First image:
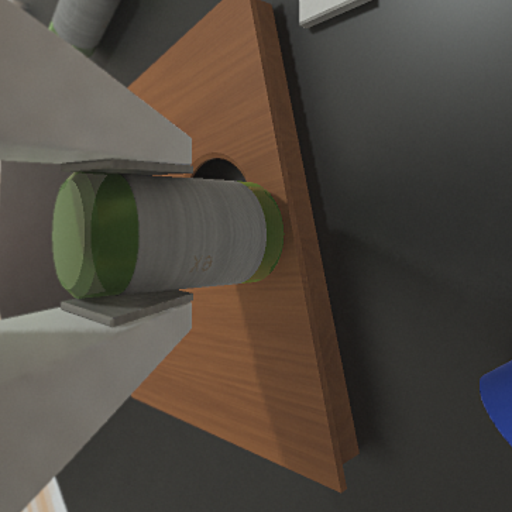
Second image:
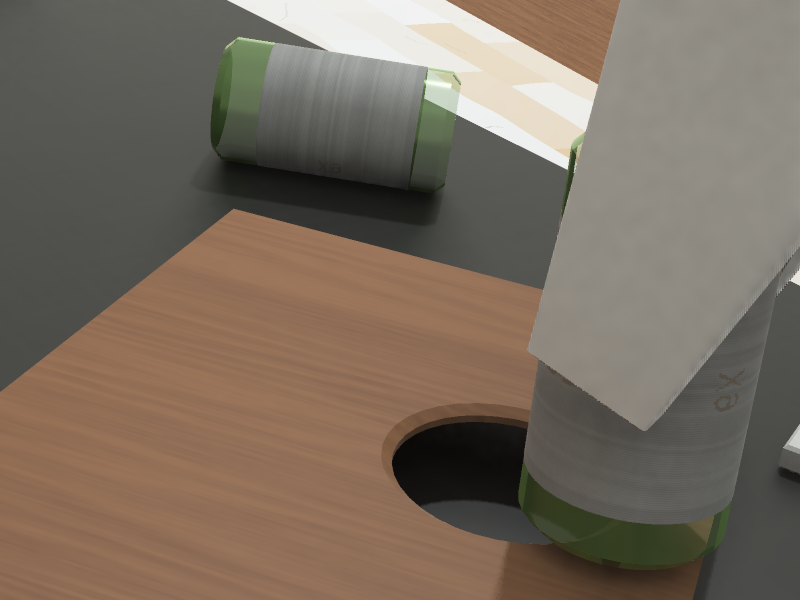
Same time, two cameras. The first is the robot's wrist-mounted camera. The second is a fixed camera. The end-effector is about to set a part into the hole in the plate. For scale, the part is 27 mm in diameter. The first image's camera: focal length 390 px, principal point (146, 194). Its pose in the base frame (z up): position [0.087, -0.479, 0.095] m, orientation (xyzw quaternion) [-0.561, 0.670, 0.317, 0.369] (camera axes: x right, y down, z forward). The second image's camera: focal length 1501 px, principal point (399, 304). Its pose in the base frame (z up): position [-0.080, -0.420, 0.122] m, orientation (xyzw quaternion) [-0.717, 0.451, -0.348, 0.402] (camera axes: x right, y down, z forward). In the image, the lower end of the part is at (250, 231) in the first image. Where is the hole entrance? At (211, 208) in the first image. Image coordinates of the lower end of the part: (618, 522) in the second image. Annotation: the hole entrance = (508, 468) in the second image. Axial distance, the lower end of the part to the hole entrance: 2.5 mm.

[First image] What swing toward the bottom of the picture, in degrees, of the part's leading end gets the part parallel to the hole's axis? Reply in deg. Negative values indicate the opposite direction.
-3
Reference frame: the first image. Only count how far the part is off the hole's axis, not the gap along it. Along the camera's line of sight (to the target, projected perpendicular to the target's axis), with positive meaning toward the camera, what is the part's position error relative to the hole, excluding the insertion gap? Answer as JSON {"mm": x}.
{"mm": 18}
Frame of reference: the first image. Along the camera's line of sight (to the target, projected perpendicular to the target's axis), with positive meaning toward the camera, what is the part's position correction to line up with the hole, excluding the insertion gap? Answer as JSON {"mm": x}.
{"mm": -18}
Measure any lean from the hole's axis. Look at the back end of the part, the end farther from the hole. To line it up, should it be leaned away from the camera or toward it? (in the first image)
Toward it
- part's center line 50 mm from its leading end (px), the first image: (73, 233)
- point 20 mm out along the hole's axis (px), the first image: (159, 210)
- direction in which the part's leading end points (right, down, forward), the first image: [0.88, 0.04, 0.47]
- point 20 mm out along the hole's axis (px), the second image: (533, 342)
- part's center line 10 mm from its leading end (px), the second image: (630, 454)
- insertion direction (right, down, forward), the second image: [-0.14, 0.89, 0.43]
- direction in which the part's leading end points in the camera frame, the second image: [-0.10, 0.92, 0.37]
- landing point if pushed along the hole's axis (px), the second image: (614, 538)
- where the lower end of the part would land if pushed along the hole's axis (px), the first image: (257, 231)
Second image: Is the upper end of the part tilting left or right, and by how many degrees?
Left, 3 degrees
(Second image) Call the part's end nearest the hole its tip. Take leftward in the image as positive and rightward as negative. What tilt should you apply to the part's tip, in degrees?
3°
